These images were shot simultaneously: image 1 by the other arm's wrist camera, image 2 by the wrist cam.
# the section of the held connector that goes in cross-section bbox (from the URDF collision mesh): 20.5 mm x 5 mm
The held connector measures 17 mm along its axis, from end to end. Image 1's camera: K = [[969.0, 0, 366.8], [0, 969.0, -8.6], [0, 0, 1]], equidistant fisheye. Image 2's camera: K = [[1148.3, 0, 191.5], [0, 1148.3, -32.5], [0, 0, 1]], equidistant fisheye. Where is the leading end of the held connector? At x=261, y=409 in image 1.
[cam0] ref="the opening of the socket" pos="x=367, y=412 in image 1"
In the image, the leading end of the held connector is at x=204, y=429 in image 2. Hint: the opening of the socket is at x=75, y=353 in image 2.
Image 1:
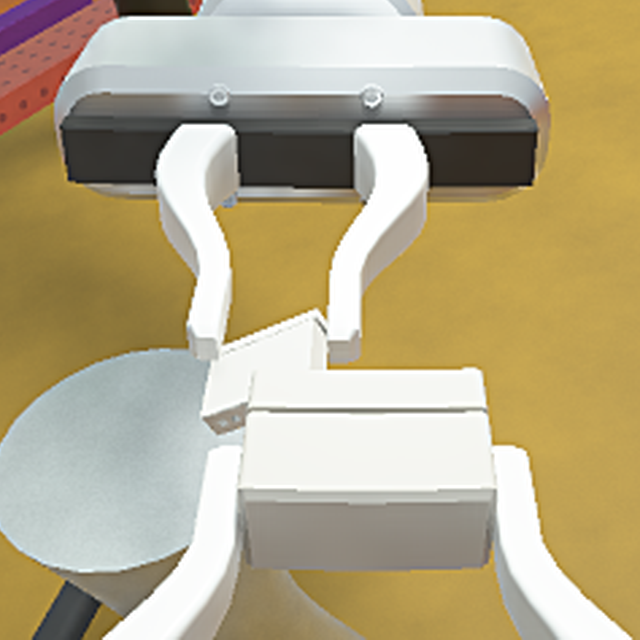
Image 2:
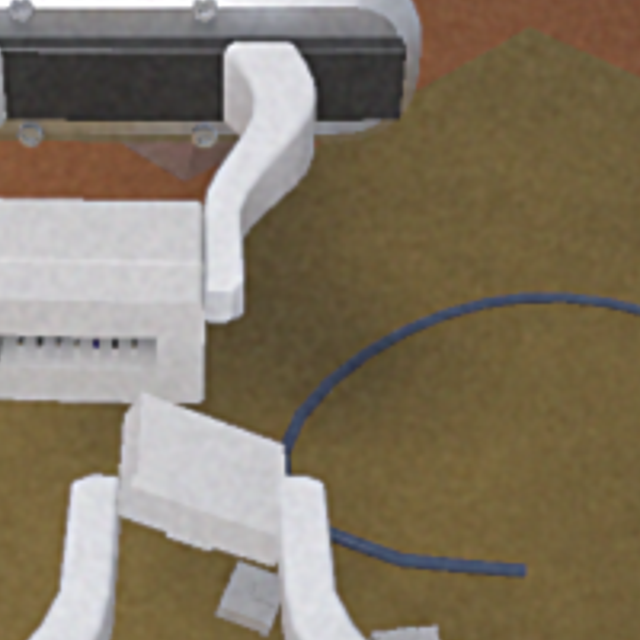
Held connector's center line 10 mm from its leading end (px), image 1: x=266, y=367
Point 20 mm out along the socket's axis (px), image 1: x=367, y=327
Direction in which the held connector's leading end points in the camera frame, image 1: [0.00, 0.35, -0.93]
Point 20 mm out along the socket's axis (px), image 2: x=61, y=463
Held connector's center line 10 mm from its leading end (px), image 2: x=205, y=486
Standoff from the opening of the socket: 7.2 mm
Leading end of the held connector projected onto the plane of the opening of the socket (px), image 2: x=204, y=392
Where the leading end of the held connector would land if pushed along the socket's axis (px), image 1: x=257, y=441
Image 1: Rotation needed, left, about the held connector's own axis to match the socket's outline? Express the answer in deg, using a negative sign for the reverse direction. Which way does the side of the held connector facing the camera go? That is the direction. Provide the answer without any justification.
-29
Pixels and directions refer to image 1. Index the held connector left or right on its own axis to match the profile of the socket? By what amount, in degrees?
29 degrees right
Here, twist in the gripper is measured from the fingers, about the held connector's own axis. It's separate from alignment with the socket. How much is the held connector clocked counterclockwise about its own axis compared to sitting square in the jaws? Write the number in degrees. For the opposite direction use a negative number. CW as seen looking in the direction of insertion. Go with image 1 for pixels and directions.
-29
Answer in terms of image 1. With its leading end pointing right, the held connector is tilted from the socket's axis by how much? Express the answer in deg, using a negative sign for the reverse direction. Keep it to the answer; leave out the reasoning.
0
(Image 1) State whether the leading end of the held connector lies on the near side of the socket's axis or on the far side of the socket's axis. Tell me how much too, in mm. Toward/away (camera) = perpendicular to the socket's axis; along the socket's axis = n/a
8.1 mm to the far side
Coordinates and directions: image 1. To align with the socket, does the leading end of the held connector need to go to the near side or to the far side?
Near side
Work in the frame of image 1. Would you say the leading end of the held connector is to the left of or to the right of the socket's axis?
Left
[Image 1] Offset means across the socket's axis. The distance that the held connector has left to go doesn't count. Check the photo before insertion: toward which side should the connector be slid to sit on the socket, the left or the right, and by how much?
The right, 16.2 mm
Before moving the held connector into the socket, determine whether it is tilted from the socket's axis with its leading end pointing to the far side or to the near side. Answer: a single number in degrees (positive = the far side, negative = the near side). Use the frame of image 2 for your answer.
0
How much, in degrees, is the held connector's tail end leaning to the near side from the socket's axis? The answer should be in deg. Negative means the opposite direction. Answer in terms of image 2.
0
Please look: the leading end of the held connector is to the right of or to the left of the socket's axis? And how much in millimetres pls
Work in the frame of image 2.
17.3 mm right
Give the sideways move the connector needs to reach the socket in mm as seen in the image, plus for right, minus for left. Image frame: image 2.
-17.3 mm
